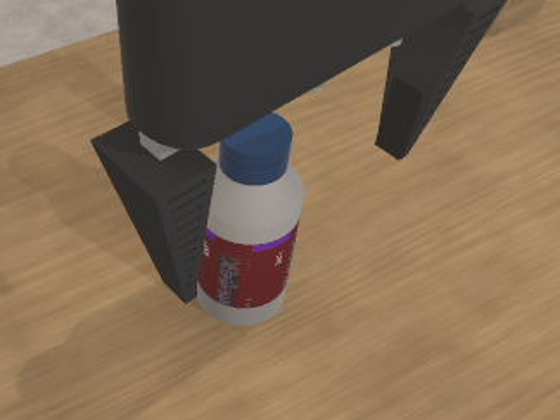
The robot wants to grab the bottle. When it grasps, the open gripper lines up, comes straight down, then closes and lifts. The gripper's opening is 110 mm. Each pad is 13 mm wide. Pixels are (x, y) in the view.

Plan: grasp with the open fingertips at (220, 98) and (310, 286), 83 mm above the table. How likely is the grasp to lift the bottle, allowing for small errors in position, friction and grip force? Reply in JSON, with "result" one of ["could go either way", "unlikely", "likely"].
{"result": "likely"}
